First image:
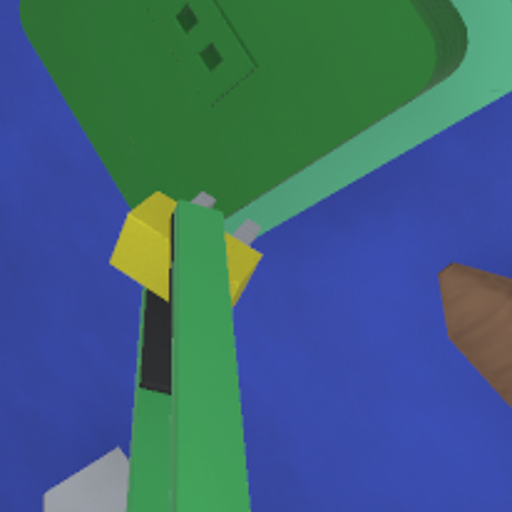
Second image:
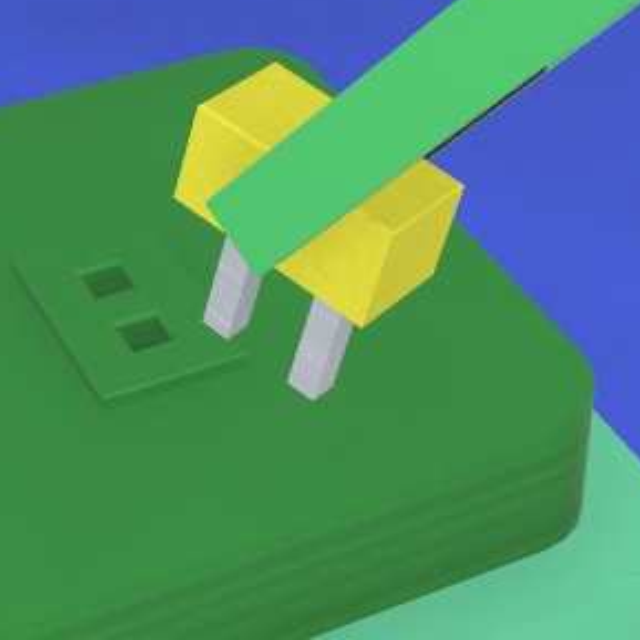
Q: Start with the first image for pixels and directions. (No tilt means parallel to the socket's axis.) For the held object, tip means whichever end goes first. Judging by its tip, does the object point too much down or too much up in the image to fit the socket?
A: up
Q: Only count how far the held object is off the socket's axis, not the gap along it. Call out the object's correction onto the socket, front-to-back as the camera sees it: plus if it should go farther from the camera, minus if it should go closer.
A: +9.3 mm
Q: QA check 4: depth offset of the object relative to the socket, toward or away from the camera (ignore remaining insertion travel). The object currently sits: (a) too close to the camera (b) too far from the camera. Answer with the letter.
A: a
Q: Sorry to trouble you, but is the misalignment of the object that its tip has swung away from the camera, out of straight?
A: Yes
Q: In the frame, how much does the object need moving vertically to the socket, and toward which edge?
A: 42.5 mm, toward the top edge
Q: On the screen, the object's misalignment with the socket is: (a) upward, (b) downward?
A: (b) downward
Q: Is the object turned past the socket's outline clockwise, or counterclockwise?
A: counterclockwise
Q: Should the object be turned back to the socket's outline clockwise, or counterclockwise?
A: clockwise
